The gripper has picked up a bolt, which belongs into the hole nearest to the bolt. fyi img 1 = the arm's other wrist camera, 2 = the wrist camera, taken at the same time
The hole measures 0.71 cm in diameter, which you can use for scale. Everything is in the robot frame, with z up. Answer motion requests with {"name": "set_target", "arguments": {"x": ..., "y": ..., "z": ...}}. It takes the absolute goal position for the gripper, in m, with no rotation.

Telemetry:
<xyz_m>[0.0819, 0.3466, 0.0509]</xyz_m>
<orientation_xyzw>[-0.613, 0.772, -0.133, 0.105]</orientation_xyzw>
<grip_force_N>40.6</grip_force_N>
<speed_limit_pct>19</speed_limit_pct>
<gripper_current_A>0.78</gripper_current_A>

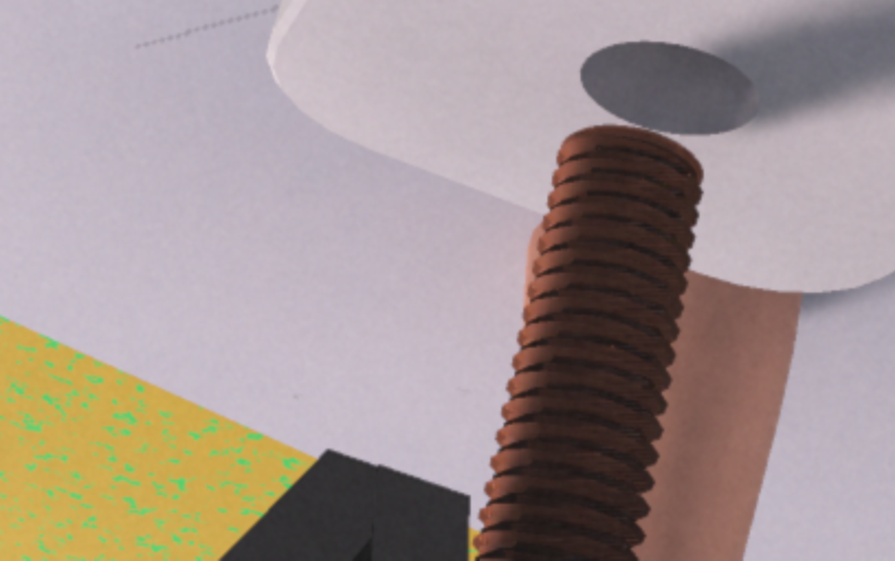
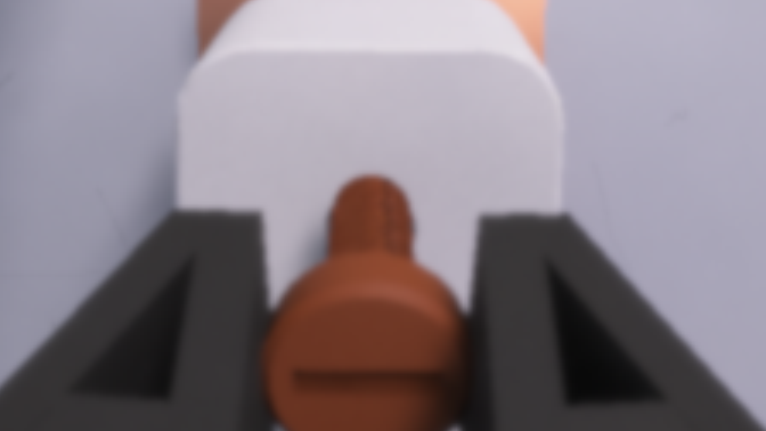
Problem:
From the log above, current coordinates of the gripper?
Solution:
[0.0819, 0.3466, 0.0509]
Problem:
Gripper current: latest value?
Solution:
0.78 A
